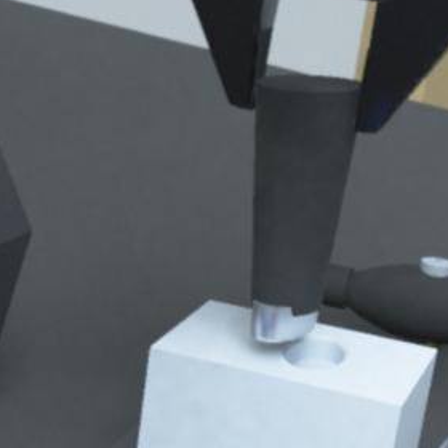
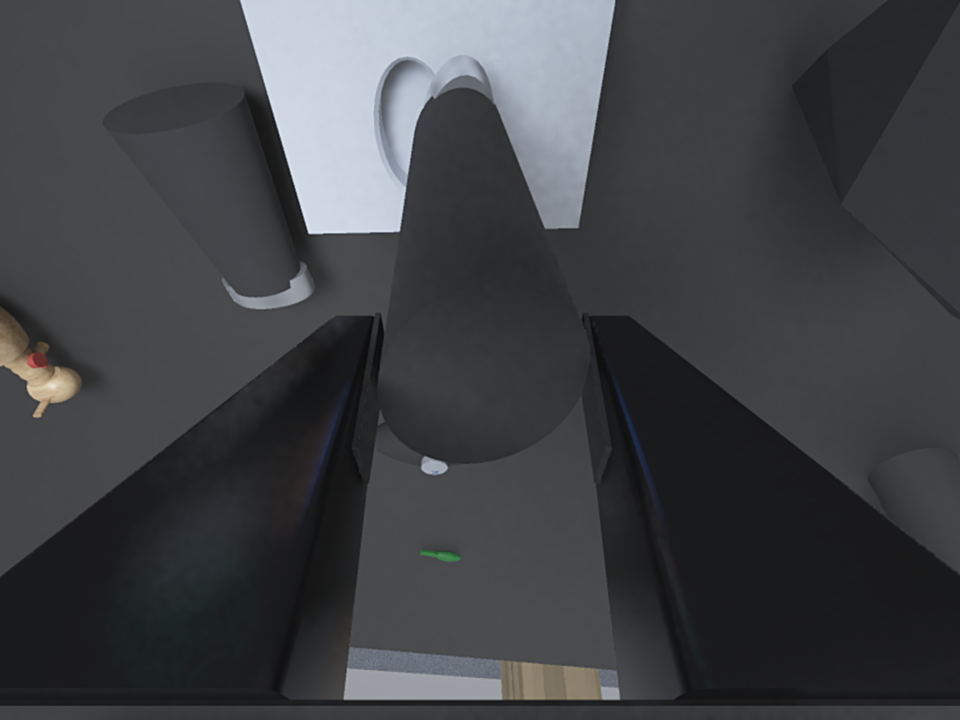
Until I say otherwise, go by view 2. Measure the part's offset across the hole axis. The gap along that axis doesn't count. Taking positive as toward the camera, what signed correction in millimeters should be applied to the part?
-5 mm
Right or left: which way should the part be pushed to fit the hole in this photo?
It should be pushed to the left.
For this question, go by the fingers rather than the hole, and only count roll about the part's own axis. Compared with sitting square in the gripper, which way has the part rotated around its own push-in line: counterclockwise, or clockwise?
It has rotated clockwise, by 8 degrees.
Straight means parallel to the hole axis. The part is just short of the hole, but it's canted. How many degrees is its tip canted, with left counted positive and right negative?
+3°
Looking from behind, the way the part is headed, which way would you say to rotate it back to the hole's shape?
Counterclockwise.
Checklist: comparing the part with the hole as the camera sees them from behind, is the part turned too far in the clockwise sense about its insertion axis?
Yes
